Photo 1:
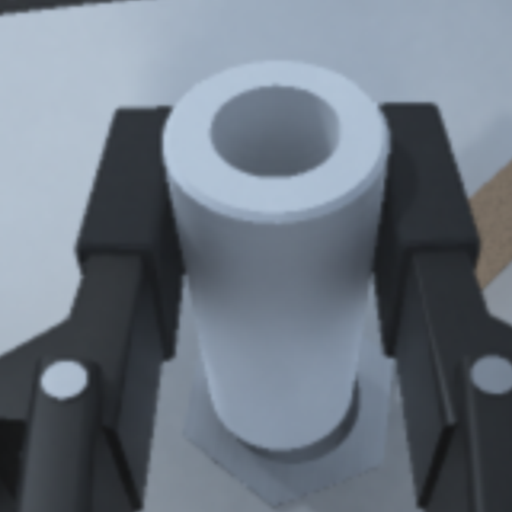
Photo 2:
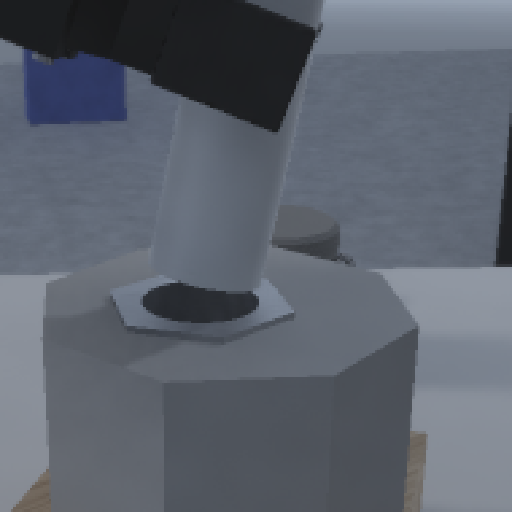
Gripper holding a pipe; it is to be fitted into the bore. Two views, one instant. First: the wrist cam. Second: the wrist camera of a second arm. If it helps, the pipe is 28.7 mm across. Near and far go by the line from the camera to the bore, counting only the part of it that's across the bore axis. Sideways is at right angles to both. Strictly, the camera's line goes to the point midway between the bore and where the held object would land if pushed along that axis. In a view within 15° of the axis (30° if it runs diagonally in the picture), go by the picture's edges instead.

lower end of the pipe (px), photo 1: (281, 384)
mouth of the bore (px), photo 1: (291, 396)
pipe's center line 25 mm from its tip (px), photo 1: (280, 323)
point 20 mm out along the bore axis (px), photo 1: (302, 369)
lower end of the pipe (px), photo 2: (205, 272)
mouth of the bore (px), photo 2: (200, 300)
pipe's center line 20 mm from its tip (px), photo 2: (221, 195)
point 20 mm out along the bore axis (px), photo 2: (200, 224)
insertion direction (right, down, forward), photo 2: [-0.01, 0.93, 0.38]
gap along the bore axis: 0.0066 m
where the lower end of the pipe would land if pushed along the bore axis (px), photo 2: (204, 297)
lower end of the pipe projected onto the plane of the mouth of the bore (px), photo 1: (278, 392)

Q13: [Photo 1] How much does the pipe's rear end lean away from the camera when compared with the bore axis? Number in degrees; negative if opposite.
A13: 8

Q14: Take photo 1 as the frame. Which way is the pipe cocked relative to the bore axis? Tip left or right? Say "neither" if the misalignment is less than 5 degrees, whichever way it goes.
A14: right

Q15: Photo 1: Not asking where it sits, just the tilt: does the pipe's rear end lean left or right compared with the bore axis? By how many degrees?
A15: 9 degrees left
